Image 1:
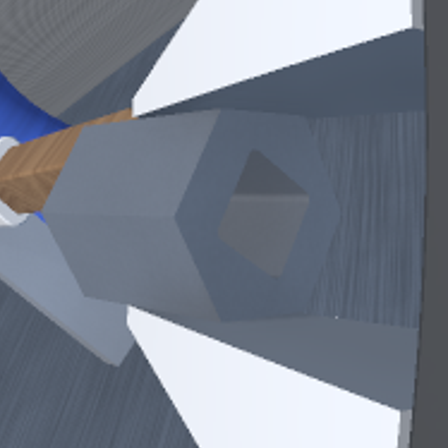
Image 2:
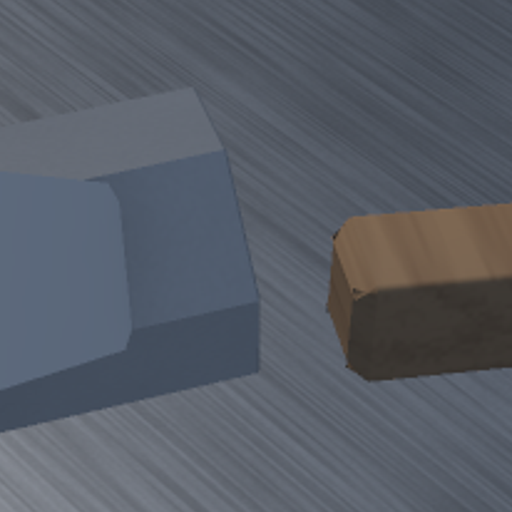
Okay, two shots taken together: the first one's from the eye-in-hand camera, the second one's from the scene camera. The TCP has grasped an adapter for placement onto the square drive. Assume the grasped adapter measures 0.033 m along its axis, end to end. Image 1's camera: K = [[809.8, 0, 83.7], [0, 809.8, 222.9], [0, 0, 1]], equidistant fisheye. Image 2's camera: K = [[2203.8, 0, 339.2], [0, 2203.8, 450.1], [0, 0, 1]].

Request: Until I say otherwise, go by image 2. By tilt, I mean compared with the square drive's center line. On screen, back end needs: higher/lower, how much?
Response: Higher, 7°

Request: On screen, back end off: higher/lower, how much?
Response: Lower, 7°

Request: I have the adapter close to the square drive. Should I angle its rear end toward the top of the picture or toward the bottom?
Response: Top

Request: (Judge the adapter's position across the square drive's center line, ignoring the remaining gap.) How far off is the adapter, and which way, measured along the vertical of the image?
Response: 8.4 mm toward the top

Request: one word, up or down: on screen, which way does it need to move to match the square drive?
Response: down

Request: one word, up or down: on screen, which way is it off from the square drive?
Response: up

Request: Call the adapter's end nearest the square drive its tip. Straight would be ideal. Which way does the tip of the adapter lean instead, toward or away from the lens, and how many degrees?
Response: Toward the lens, 3°

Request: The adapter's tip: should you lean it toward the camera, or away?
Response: away

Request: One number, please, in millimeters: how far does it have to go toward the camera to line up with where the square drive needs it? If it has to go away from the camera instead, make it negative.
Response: +10.5 mm
